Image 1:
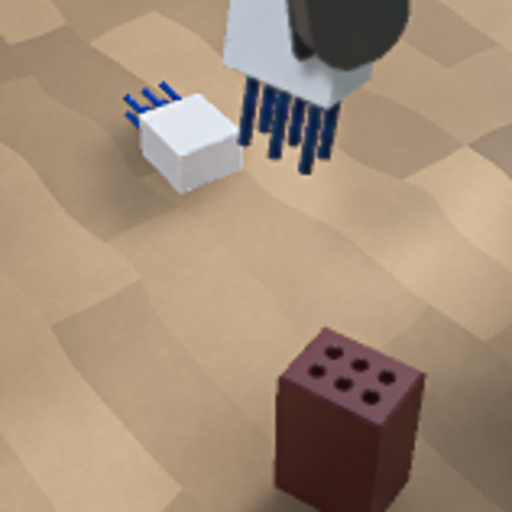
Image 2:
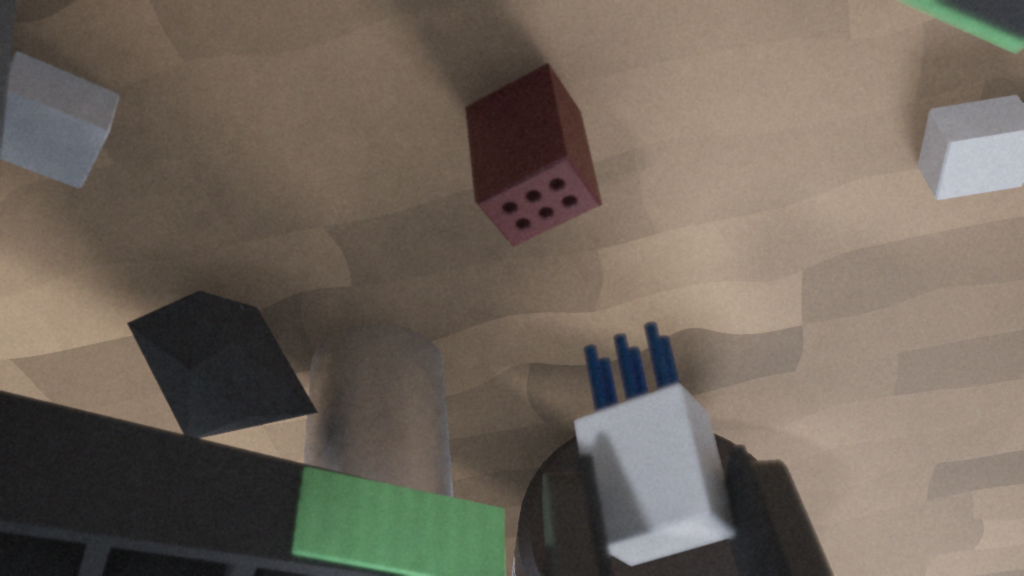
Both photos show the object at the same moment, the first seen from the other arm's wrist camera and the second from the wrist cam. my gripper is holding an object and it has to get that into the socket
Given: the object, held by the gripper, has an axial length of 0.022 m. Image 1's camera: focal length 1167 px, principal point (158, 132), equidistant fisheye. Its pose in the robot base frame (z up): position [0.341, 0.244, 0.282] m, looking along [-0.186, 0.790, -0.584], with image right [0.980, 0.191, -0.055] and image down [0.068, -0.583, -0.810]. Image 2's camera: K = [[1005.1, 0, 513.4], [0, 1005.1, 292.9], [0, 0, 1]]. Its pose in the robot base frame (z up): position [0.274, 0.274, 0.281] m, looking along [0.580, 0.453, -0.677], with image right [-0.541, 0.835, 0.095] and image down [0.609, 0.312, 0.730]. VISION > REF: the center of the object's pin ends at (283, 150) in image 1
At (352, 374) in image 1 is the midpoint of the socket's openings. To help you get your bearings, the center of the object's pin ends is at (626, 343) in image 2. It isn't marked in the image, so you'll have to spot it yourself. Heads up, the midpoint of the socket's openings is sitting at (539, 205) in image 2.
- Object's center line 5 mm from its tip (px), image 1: (291, 105)
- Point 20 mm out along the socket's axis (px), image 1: (362, 239)
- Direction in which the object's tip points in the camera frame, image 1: [-0.09, 0.85, 0.51]
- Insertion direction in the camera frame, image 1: [0.06, 0.81, 0.58]
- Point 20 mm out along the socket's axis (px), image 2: (558, 320)
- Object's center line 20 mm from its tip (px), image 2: (664, 522)
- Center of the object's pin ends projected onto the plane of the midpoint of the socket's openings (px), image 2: (587, 166)
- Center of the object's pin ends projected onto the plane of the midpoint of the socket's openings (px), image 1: (280, 357)

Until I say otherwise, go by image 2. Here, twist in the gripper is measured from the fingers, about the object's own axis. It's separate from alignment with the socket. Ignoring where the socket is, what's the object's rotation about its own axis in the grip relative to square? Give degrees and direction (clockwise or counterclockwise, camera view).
30.5° counterclockwise

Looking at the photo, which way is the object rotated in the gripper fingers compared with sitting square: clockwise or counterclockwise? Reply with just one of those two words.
counterclockwise

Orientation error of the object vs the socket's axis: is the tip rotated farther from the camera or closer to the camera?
Closer

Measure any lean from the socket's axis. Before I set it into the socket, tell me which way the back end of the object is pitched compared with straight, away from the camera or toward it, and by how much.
Away from the camera by 9.5°

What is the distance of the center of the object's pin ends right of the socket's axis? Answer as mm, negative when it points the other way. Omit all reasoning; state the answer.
+6.9

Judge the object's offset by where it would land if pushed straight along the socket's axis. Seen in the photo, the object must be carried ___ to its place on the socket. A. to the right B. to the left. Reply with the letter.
B

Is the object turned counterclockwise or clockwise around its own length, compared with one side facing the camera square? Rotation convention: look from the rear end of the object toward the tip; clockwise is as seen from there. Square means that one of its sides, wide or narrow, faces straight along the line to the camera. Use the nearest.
Counterclockwise

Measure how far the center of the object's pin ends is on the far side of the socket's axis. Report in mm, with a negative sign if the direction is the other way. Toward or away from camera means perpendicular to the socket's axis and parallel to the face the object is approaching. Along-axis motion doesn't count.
-4.9

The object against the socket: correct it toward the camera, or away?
away
